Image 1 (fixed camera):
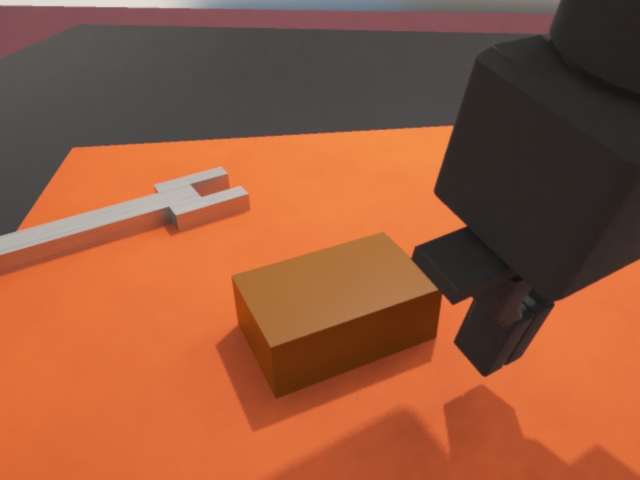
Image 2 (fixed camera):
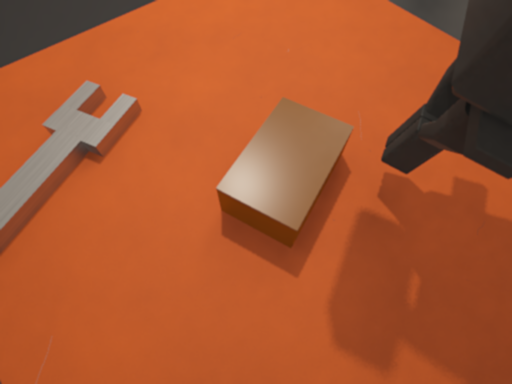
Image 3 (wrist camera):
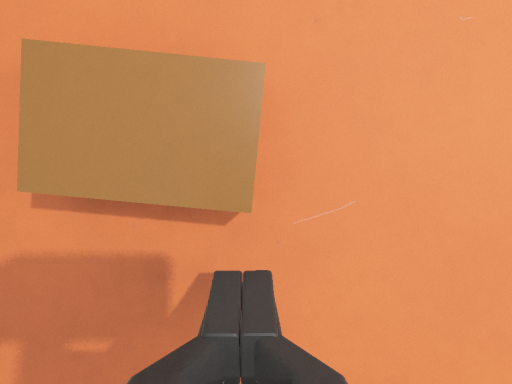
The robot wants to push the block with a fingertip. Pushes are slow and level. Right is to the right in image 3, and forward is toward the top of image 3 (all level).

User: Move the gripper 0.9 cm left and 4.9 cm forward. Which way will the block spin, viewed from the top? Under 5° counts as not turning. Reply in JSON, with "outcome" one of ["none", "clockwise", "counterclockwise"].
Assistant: {"outcome": "counterclockwise"}

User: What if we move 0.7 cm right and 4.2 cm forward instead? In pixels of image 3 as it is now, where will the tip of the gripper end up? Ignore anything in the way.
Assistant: (262, 174)

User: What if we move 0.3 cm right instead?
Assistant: (250, 291)

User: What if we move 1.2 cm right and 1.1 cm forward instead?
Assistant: (275, 260)
